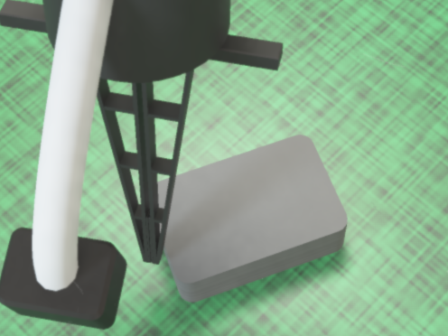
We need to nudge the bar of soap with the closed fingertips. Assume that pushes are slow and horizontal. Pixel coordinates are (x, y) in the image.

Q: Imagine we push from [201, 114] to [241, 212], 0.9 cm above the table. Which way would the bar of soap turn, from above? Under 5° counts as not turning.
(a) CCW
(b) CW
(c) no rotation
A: c
